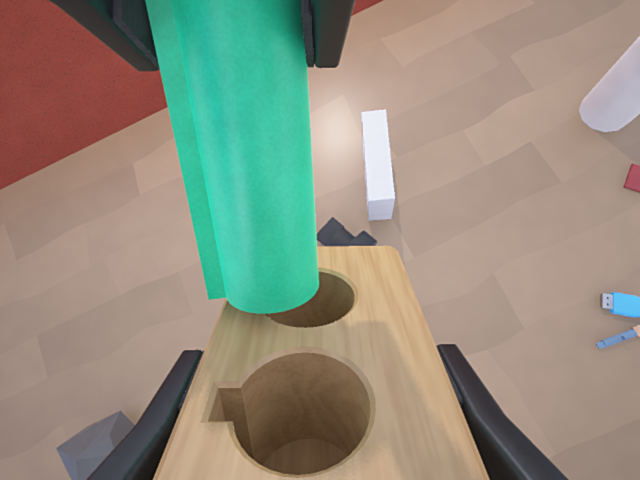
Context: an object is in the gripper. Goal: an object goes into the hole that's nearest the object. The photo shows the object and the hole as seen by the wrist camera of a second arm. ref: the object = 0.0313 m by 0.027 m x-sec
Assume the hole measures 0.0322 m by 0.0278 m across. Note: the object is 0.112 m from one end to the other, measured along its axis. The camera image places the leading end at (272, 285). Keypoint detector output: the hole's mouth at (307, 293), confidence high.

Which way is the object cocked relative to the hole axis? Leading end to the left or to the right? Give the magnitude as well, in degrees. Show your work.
Leading end at (272, 285)
50 mm back along its center line: (251, 101)
If it were straight, that would be at (255, 102)
The difference has a component of 4.6 px to the left
At about 4.42 px/mm, that's 4.6 / 4.42 = 1.0 mm
Its tail end leans asin(1.0 / 50) = 1° that way, so its leading end points to the right
Answer: 1° right
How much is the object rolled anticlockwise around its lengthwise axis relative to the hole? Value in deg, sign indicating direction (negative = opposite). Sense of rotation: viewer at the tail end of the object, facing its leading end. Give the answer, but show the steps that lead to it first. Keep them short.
Across its leading end, its midline runs from (217, 292) to (325, 279)
Matched to the hole, that would run from (219, 287) to (326, 283)
So it's rolled about 9° anticlockwise
Answer: 9
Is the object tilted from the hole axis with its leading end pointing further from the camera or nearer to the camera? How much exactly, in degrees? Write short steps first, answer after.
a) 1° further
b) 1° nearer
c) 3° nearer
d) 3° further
If it were straight, the object would be seen about 56° from end-on
It's seen about 59° from end-on
Its tail end leans 59 - 56 = 3° further from the camera, so its leading end points nearer to the camera
Answer: c
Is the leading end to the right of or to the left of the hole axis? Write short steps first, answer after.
Leading end at (272, 285), hole at (307, 293)
Gap along the axis ≈ 3.1 mm
Pushed straight in, it lands at (273, 294)
Its miss has a component of 34.1 px to the left
Scale that way ≈ 3.4 px/mm
Offset = 34.1 / 3.4 = 10.0 mm
Answer: Left
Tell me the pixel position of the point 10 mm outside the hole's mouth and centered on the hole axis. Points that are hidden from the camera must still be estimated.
(306, 264)
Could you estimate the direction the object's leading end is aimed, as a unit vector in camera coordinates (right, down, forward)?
[0.04, 0.91, 0.42]
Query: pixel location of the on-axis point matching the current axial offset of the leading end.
(307, 284)
